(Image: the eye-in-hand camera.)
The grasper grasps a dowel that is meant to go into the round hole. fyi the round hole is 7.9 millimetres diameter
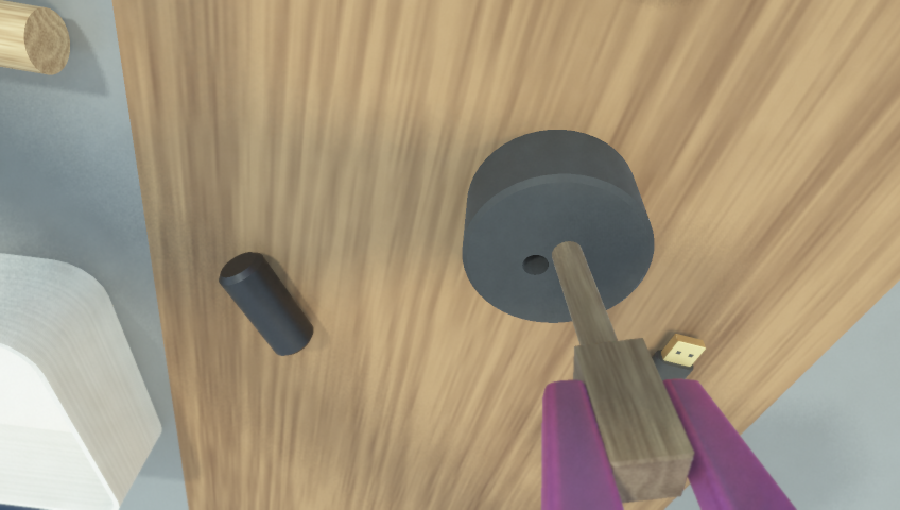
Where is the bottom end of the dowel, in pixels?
(566, 253)
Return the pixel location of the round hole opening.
(535, 265)
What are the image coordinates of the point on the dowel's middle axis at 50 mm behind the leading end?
(629, 427)
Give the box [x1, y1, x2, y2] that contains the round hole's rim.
[522, 254, 548, 274]
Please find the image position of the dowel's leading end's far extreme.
(567, 264)
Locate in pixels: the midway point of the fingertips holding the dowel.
(619, 388)
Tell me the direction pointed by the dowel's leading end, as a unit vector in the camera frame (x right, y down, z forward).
[-0.05, -0.62, 0.78]
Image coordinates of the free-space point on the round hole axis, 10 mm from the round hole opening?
(537, 287)
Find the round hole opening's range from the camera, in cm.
16.7 cm
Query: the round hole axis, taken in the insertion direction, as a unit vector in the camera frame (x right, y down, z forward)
[0.08, -0.62, 0.78]
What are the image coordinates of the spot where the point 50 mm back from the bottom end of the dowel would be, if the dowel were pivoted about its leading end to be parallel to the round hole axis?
(592, 427)
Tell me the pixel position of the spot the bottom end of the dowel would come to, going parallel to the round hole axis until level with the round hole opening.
(560, 208)
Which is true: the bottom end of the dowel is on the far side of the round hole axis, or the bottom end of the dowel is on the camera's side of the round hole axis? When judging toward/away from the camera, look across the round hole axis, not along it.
Camera's side
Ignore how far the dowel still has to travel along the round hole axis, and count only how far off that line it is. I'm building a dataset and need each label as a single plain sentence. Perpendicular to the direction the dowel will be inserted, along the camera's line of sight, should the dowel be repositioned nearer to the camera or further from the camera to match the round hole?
It should be repositioned further from the camera.
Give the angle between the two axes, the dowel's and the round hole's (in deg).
8°
